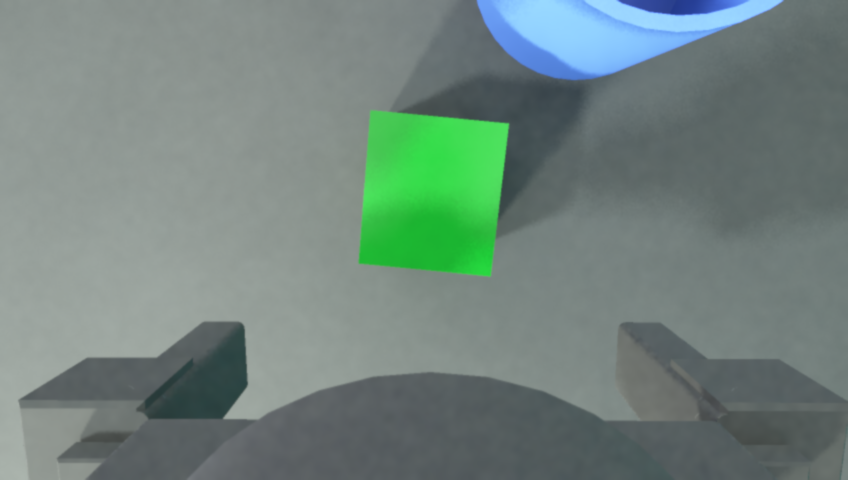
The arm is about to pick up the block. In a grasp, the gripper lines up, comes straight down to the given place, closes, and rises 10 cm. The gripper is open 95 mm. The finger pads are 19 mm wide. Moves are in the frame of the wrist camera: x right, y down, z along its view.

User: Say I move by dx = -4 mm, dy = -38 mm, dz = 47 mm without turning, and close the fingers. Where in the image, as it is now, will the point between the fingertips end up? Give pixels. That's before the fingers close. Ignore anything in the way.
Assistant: (416, 215)

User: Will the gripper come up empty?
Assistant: No
